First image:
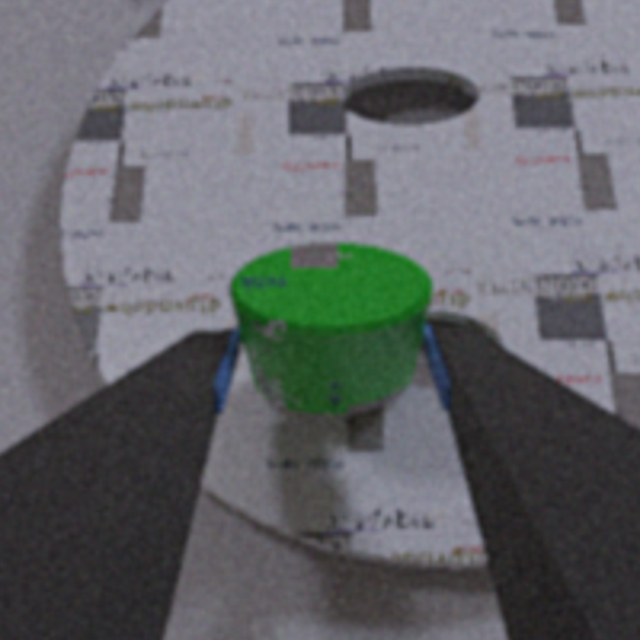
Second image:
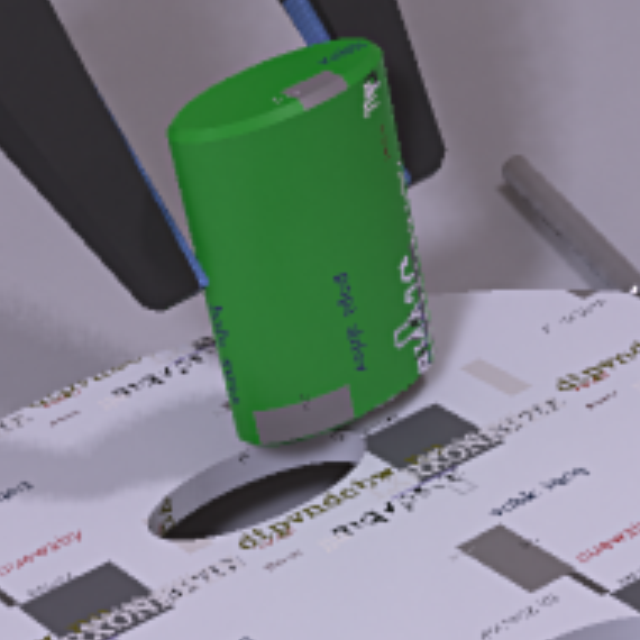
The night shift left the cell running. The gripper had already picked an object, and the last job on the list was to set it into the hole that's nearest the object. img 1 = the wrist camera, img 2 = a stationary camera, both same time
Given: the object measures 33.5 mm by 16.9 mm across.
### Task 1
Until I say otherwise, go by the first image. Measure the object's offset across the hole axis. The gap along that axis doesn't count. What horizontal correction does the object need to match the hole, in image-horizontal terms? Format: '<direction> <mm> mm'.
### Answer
right 19 mm
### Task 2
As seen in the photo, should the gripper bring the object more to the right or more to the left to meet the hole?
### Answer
It should bring it more to the right.
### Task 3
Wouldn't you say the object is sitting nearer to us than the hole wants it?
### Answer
Yes
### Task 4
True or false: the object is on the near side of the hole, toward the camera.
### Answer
True
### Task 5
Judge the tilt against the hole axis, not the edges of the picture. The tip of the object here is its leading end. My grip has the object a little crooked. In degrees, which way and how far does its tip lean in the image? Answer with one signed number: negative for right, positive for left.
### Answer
2.6°
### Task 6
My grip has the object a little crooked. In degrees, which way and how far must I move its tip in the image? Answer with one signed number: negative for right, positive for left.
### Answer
-2.6°
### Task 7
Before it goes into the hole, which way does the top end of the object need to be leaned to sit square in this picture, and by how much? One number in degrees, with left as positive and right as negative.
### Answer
2.6°
